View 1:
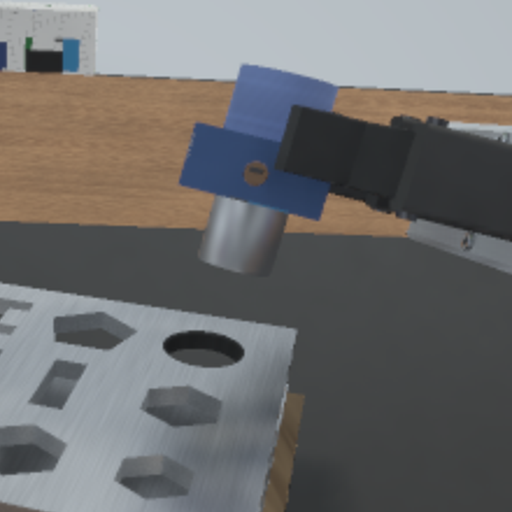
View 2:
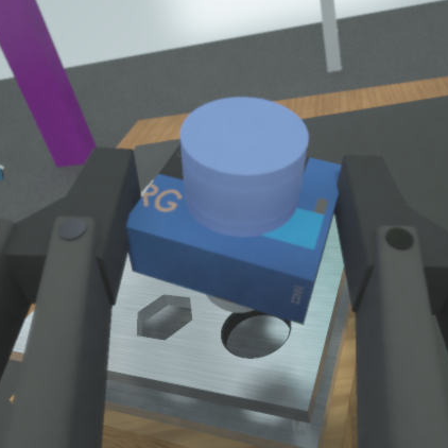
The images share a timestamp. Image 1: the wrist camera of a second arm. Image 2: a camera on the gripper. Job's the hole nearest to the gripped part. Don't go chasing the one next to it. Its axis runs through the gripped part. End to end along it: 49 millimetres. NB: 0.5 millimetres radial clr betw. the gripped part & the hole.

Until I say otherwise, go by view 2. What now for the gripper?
Swing the gripped part's top 11 degrees left and 15 degrees farther from the camera, pivoting on its lower end. Shift the gripped part 1 mm right and 5 mm farther from the camera. Then push it straight in.
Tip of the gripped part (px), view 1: (233, 267)
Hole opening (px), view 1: (203, 348)
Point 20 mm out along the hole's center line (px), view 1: (211, 279)
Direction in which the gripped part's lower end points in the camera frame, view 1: [-0.24, 0.95, 0.21]
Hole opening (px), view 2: (255, 328)
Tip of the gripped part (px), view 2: (238, 282)
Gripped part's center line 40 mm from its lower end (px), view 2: (243, 168)
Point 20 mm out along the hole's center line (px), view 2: (241, 279)
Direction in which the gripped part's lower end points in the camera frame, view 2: [-0.02, 0.72, 0.70]
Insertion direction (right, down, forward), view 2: [0.21, 0.84, 0.51]
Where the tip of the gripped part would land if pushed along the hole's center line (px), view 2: (255, 342)
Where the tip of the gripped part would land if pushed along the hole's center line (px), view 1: (223, 348)
